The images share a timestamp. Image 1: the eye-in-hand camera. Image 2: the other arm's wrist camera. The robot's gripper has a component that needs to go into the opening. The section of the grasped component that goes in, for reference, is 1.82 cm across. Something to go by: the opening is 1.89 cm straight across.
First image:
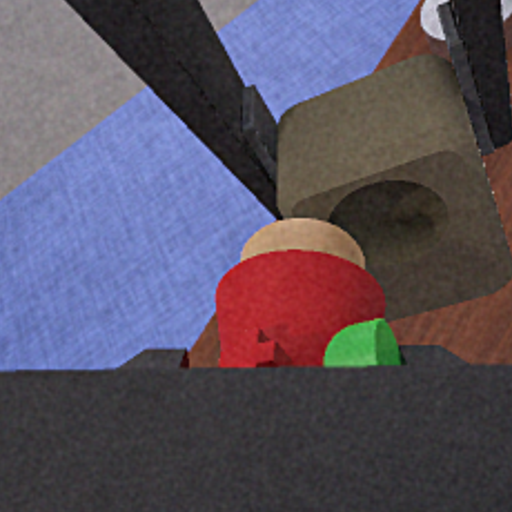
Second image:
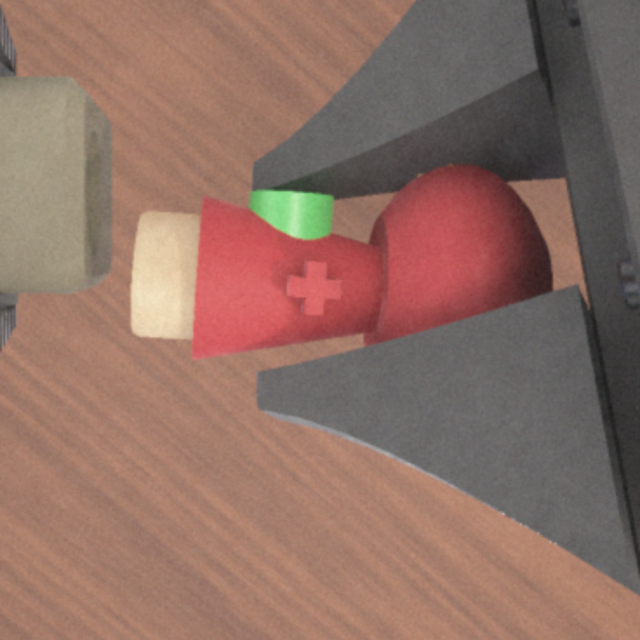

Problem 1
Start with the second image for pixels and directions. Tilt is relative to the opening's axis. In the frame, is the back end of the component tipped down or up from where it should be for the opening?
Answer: down
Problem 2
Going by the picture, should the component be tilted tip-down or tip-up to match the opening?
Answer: tip-down
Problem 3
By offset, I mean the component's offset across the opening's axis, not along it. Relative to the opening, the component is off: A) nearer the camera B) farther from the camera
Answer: A
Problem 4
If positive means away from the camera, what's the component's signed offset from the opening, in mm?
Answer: -6.4 mm
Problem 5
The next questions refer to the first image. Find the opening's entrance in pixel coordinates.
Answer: [387, 226]
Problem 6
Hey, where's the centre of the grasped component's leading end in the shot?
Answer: [302, 258]
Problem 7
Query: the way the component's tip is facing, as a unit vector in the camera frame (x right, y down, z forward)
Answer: [0.06, -0.79, 0.61]
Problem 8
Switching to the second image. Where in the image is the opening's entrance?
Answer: [94, 193]
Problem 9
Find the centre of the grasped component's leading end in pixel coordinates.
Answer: [138, 273]
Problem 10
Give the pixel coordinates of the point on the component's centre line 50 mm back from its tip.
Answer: [480, 296]
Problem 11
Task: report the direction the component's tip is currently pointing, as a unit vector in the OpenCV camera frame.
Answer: [-1.00, -0.07, 0.00]
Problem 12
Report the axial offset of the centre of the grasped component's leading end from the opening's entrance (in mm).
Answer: 7.2 mm
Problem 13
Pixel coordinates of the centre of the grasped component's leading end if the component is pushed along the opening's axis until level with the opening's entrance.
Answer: [88, 273]
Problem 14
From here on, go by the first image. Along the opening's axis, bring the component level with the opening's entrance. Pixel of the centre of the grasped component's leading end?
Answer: [301, 224]
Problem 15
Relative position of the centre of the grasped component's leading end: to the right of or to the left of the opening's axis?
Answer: Left
